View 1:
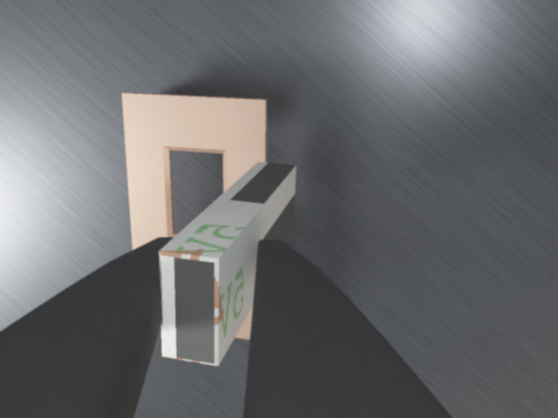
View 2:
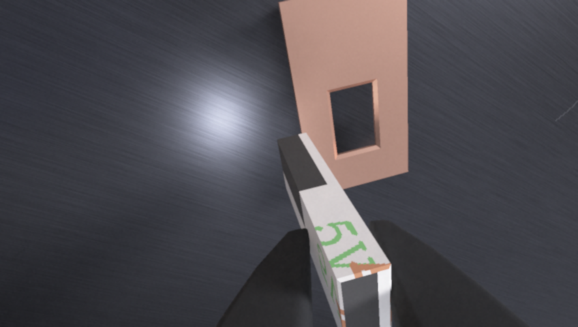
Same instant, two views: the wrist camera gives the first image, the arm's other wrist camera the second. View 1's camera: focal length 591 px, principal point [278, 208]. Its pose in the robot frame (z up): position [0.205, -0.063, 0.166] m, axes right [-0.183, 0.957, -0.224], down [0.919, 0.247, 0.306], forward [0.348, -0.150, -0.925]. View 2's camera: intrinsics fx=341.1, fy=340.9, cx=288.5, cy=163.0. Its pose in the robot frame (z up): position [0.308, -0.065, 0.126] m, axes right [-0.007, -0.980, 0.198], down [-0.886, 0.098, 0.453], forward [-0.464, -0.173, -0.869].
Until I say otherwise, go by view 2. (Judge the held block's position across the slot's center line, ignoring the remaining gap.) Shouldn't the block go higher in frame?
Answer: Yes
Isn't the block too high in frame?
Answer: No
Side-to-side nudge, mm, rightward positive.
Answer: 24.3 mm
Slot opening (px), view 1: [195, 196]
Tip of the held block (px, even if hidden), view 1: [276, 199]
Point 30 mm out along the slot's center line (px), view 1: [150, 232]
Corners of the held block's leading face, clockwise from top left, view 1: [260, 163], [294, 166], [291, 234], [258, 230]
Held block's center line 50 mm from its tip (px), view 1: [211, 281]
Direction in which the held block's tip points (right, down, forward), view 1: [0.22, -0.31, 0.93]
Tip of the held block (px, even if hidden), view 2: [295, 160]
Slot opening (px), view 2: [355, 121]
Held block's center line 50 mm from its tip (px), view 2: [346, 266]
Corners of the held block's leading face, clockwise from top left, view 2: [278, 139], [304, 133], [311, 180], [287, 185]
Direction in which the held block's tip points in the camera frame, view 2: [-0.20, -0.45, 0.87]
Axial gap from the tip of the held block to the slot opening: 9.8 mm
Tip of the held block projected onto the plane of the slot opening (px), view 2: [289, 148]
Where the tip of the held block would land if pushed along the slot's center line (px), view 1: [284, 188]
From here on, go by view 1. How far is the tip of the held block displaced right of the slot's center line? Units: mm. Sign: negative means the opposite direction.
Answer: 25.6
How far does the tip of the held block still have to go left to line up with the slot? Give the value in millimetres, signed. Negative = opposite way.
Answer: 25.6
